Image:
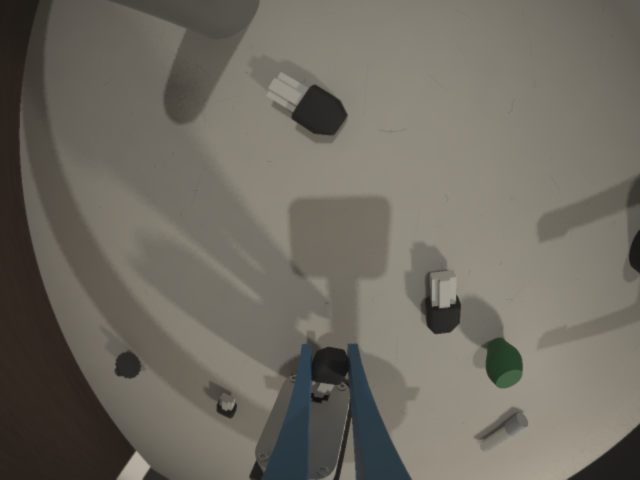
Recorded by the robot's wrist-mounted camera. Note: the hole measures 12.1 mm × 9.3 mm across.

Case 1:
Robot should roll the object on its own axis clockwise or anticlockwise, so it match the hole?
clockwise
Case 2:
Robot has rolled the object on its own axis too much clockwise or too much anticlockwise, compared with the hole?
anticlockwise
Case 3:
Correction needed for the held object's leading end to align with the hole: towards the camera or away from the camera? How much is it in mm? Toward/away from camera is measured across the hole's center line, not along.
0.0 mm
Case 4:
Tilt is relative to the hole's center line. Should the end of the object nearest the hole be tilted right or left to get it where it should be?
right
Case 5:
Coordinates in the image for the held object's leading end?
(318, 389)
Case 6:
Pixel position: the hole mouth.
(318, 394)
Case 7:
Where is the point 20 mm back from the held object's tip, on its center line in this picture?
(328, 368)
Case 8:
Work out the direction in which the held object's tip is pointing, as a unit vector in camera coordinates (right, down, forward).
[-0.26, 0.88, 0.40]
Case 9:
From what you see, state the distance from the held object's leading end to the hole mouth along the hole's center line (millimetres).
4.9
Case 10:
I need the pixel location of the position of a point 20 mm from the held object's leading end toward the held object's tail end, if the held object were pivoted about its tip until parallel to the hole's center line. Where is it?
(318, 366)
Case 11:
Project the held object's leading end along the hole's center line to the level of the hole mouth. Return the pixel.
(318, 394)
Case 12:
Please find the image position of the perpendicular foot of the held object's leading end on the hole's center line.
(318, 389)
